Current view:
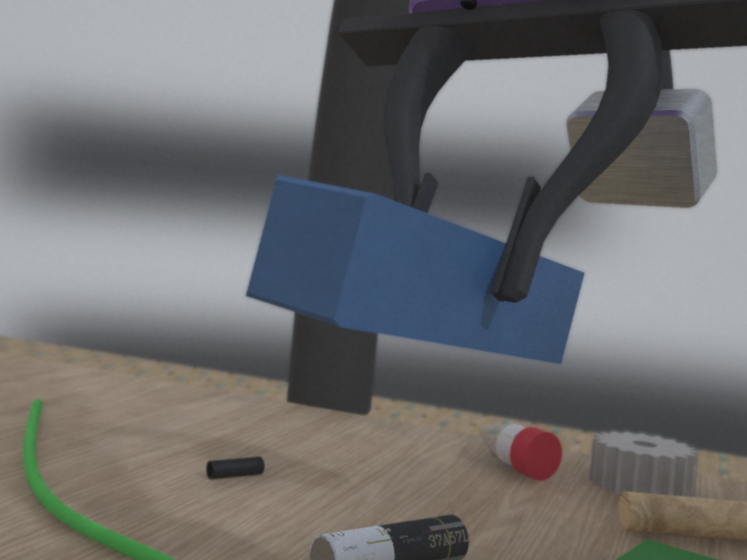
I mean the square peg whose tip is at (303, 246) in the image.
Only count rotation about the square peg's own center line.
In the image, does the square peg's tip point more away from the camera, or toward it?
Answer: Toward

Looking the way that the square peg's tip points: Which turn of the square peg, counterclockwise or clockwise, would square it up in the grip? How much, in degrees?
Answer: 6 deg clockwise
